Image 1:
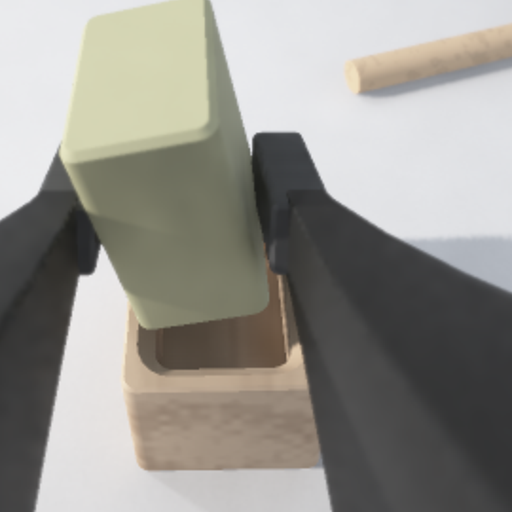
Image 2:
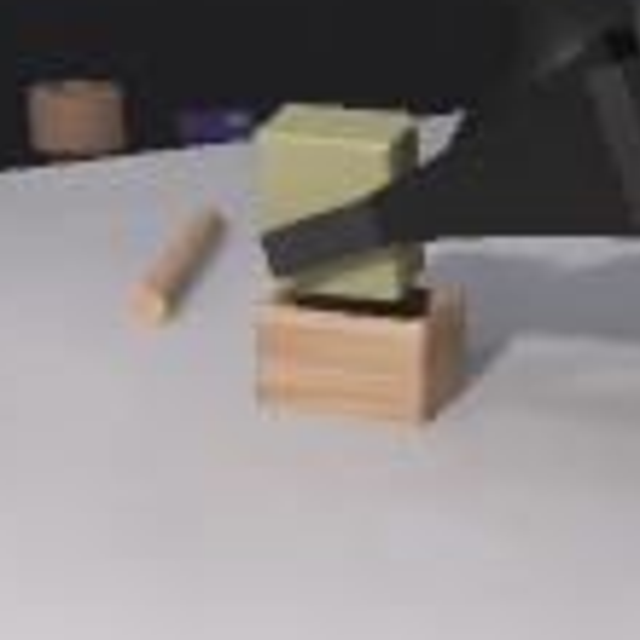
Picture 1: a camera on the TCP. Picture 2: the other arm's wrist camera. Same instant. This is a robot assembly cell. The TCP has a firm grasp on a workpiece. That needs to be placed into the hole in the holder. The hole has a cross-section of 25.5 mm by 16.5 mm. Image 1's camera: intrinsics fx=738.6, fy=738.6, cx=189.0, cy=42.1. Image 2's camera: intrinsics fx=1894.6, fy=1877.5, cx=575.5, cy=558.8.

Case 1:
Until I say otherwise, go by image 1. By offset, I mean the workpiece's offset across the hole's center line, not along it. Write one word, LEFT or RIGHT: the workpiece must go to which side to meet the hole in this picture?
RIGHT
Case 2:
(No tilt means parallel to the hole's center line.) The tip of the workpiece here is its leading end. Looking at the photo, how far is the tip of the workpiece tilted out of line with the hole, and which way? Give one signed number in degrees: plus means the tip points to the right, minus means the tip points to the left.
10°
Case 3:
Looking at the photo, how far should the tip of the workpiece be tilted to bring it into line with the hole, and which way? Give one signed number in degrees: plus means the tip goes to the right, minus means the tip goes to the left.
-10°
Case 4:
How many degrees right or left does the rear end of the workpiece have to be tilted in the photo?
10° right.
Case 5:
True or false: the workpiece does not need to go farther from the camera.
True
